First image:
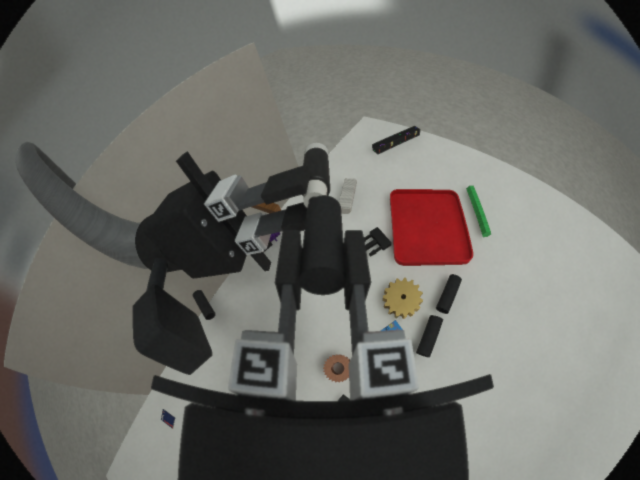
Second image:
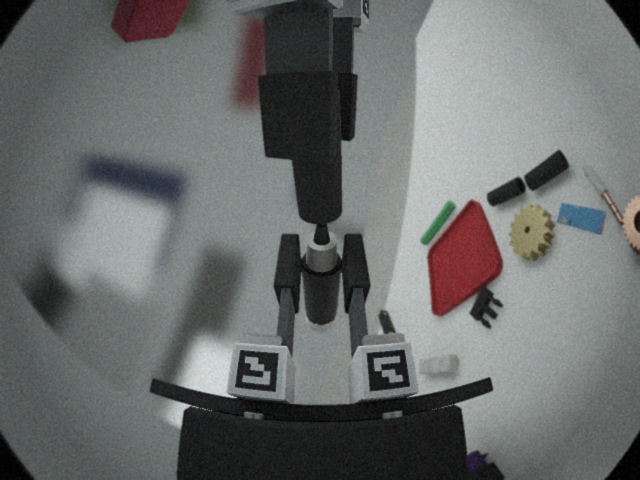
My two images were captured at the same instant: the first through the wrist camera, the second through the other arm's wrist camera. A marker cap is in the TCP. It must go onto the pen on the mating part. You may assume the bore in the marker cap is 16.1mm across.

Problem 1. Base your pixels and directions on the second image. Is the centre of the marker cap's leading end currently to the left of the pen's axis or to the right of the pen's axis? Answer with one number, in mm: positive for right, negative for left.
-0.6

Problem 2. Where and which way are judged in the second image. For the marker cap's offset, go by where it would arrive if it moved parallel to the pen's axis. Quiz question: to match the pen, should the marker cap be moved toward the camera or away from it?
Toward it

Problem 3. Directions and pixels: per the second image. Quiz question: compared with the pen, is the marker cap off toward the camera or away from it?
Away from it
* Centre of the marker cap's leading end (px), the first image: [324, 209]
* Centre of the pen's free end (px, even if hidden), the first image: [314, 210]
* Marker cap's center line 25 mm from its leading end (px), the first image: [323, 238]
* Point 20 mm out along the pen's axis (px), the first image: [313, 234]
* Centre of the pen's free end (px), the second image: [321, 224]
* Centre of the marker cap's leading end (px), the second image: [320, 211]
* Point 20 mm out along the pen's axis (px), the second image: [322, 182]
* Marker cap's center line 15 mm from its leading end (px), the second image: [318, 181]
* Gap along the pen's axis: 2.3 mm
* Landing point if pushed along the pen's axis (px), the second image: [320, 216]
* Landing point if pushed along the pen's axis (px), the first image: [324, 206]

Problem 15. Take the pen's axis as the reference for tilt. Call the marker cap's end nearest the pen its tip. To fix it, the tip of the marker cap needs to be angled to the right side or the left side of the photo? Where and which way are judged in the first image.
It needs to be angled to the left side.

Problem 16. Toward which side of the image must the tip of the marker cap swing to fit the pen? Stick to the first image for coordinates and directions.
Left
